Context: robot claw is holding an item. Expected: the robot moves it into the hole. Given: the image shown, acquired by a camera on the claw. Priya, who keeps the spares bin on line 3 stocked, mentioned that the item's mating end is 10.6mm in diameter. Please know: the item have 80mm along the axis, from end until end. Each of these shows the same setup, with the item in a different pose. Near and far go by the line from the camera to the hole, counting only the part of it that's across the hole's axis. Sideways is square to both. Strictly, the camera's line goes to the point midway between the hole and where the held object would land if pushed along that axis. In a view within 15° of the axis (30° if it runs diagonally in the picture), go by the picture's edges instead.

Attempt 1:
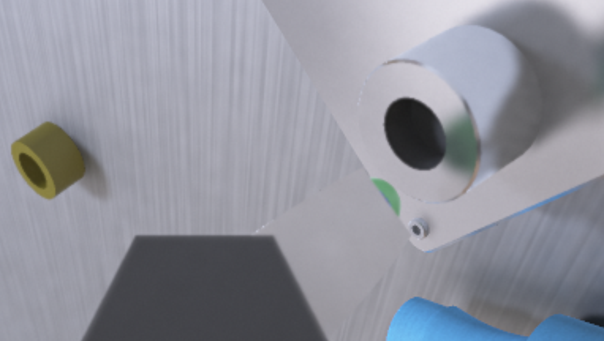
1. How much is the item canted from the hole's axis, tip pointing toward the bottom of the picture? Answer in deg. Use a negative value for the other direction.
-6
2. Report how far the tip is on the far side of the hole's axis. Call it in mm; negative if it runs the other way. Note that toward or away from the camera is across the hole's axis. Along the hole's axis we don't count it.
+3.9
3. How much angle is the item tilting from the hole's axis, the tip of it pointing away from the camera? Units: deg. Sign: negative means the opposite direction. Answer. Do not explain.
+5
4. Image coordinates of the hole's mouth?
(414, 134)
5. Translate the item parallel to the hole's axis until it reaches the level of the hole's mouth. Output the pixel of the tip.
(418, 175)
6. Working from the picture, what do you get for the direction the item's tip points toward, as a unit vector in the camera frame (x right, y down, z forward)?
[0.68, -0.53, 0.51]

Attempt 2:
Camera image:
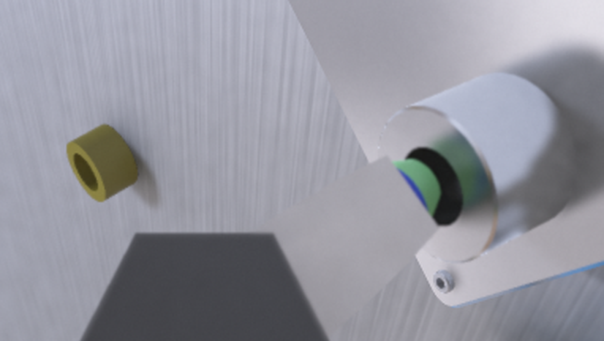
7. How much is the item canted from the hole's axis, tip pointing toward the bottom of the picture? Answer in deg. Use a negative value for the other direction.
-10
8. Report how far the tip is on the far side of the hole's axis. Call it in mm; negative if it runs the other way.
+0.6
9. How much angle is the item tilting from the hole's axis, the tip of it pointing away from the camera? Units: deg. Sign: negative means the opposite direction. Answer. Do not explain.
-4
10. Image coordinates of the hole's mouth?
(431, 187)
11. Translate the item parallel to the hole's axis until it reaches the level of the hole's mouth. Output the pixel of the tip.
(424, 179)
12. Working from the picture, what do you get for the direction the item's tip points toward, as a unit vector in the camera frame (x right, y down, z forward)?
[0.78, -0.56, 0.28]

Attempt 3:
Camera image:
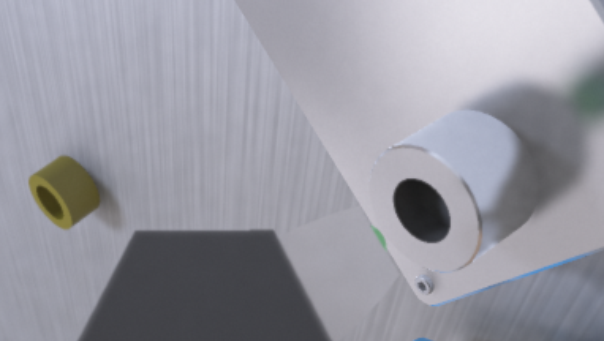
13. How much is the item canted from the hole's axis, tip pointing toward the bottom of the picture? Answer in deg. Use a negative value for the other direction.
0
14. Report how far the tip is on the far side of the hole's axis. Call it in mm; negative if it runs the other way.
-0.5
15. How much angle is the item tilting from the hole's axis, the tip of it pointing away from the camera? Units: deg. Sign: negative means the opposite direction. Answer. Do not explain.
+15
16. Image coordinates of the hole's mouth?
(421, 211)
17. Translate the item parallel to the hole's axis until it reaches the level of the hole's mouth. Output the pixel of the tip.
(421, 208)
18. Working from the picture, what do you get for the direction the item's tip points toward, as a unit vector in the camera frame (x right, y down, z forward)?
[0.66, -0.38, 0.65]

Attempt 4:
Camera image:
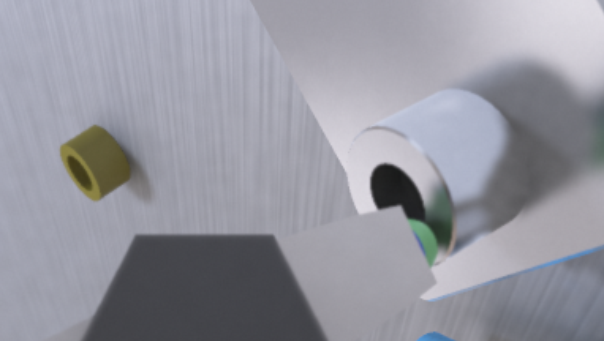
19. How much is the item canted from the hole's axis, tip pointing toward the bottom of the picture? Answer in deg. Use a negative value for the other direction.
+4
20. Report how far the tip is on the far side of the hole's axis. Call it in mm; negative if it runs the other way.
-2.1
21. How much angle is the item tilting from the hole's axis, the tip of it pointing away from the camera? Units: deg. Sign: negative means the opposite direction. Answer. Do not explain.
+6
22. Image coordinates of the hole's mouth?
(396, 199)
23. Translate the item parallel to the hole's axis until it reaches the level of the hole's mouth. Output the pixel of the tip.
(428, 238)
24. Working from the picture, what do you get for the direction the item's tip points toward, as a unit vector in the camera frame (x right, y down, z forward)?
[0.83, -0.35, 0.43]

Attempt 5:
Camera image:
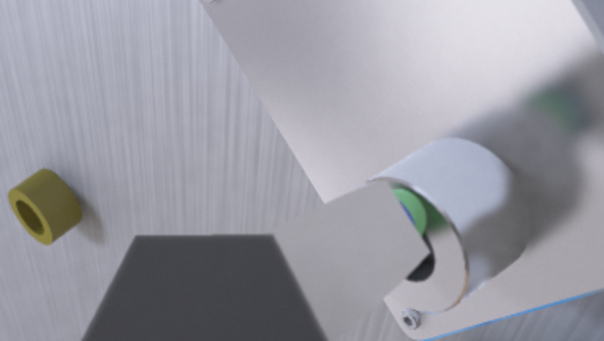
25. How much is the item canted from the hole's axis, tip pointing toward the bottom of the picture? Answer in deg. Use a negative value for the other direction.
0
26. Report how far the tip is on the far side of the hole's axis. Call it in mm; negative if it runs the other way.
-5.6
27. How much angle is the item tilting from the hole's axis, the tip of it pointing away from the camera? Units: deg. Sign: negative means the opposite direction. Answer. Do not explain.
0
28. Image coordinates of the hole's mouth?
(403, 247)
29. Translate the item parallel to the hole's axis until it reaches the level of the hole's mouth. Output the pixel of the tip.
(407, 211)
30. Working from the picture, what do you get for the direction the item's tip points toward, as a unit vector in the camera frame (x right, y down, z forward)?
[0.77, -0.47, 0.43]

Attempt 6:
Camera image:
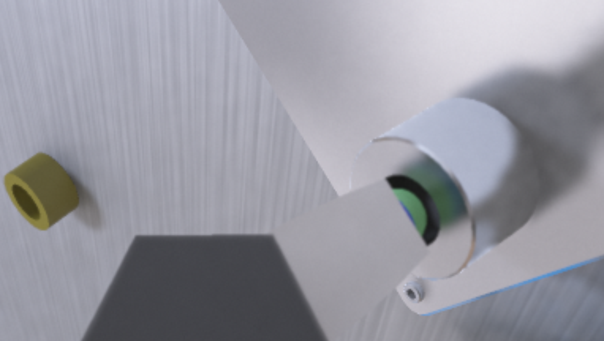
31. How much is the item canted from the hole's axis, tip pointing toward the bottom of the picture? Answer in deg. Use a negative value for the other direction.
0
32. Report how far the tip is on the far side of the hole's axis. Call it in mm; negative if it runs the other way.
0.0
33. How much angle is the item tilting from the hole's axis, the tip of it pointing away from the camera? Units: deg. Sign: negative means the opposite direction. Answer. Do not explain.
0
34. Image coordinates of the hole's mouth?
(407, 211)
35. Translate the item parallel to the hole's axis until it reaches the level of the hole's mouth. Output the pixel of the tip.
(407, 211)
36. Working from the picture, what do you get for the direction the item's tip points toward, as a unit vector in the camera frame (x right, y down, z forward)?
[0.77, -0.47, 0.43]

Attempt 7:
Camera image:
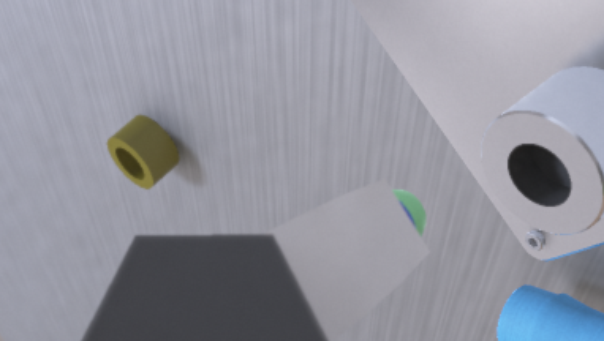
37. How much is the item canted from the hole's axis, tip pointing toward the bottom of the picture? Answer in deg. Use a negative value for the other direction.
+3
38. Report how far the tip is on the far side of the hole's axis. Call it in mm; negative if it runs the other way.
-5.6
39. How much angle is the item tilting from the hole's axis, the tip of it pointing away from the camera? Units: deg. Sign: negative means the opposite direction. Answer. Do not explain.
+7
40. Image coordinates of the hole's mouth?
(538, 175)
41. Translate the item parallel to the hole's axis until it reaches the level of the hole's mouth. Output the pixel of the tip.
(524, 121)
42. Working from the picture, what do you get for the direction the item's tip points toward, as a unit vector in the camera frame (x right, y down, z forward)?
[0.77, -0.47, 0.43]

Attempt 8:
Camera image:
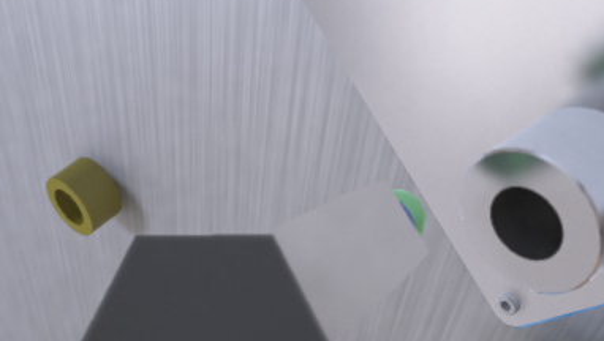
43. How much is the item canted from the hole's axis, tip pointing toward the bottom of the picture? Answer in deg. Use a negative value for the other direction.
0
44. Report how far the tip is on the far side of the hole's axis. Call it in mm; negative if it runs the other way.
+7.2
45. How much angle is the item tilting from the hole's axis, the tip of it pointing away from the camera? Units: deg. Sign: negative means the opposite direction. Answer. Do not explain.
0
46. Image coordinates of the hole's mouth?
(525, 224)
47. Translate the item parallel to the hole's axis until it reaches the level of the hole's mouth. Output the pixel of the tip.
(450, 183)
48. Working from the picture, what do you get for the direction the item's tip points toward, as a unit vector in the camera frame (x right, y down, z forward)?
[0.77, -0.47, 0.43]
